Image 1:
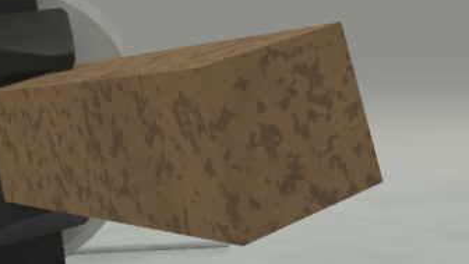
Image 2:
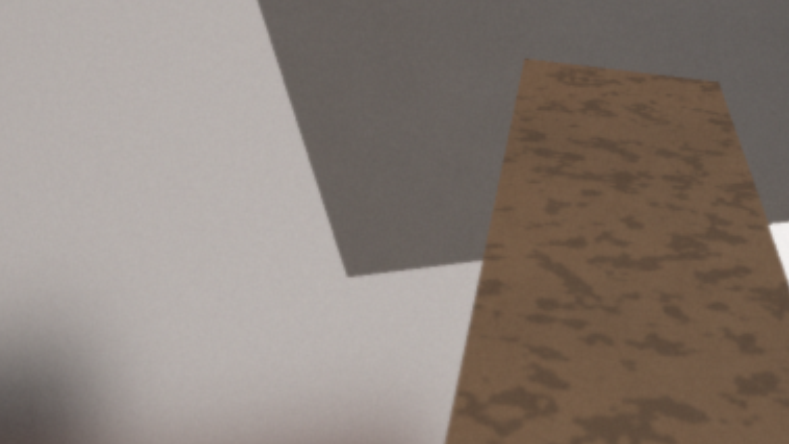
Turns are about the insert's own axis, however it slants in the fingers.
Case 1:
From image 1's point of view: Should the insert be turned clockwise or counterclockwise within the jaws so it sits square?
Clockwise
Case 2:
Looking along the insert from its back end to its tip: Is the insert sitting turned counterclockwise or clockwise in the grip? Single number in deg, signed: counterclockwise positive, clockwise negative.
-7
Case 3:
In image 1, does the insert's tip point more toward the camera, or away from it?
Toward
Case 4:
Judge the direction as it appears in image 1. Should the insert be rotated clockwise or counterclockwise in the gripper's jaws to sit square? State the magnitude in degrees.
7° clockwise
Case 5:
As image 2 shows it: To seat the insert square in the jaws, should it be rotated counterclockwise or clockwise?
Counterclockwise
